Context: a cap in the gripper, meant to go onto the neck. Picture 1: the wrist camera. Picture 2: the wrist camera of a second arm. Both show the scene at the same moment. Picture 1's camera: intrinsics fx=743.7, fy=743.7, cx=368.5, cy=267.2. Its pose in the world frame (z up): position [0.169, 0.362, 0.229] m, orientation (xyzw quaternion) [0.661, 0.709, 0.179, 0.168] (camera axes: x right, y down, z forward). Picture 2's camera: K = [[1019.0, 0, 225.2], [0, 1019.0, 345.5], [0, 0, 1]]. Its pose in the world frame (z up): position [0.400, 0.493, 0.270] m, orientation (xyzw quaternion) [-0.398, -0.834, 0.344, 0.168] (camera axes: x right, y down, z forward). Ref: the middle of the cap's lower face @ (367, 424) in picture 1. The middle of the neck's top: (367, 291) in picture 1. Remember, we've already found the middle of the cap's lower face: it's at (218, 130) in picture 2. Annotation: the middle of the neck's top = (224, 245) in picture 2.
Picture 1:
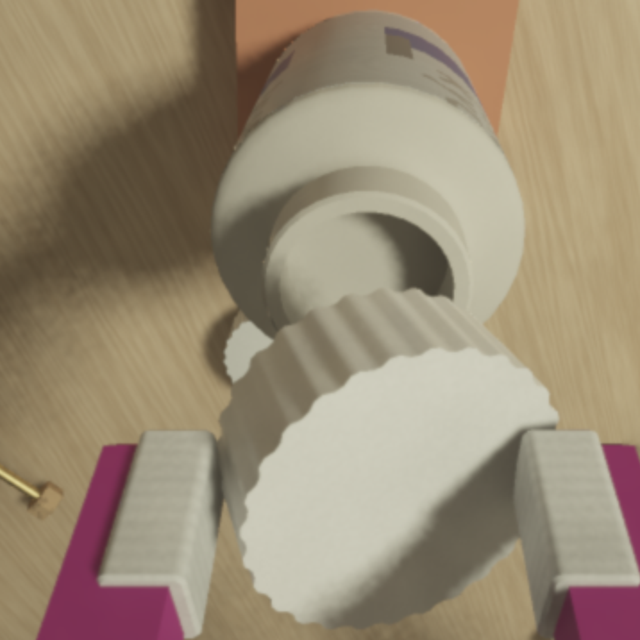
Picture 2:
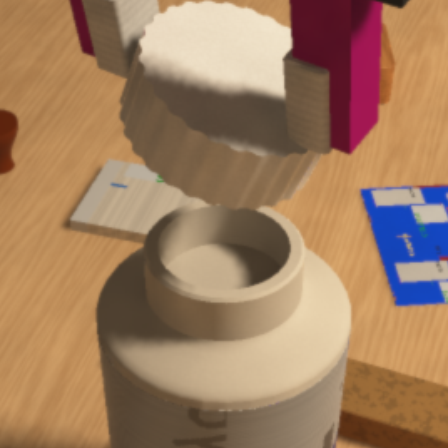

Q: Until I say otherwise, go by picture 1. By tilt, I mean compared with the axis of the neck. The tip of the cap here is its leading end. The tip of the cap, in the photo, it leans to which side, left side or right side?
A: left
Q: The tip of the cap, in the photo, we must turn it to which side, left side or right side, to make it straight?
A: right
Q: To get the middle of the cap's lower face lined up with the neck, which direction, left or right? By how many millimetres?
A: left, 0.2 mm
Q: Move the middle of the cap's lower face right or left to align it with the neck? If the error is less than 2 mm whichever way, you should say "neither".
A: neither
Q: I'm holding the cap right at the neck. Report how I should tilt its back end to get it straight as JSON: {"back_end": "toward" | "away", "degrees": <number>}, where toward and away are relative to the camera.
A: {"back_end": "away", "degrees": 3}
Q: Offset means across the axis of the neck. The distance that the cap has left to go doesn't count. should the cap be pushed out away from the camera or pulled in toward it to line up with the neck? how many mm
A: pulled in toward the camera, 2.8 mm
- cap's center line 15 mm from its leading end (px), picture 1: (406, 488)
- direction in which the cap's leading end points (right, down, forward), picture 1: [-0.36, -0.41, 0.84]
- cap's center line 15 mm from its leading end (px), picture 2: (240, 82)
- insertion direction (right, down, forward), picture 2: [-0.01, 0.71, 0.71]
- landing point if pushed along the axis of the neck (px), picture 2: (218, 251)
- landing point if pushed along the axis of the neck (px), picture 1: (368, 303)
